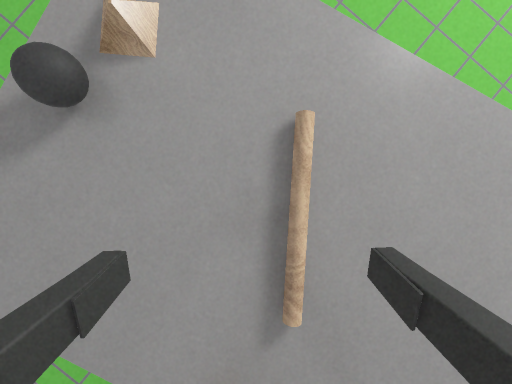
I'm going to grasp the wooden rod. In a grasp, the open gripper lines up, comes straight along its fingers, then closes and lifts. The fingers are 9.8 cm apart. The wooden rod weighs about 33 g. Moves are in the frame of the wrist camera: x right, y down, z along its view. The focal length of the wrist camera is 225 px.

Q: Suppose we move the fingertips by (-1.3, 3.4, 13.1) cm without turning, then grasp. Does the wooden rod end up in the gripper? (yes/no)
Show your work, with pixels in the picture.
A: Open fingertips: (190, 256) and (289, 255)
Their height above the table: 0.5 cm
Way in: a finger hits the wooden rod at (297, 270).
Answer: no

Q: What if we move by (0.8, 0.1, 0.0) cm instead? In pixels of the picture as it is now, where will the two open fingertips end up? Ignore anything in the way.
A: (149, 268) and (388, 265)

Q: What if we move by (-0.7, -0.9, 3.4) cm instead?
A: (150, 228) and (325, 227)

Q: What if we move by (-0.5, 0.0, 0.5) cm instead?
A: (123, 261) and (350, 258)

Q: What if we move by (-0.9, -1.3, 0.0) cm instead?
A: (107, 234) and (347, 231)
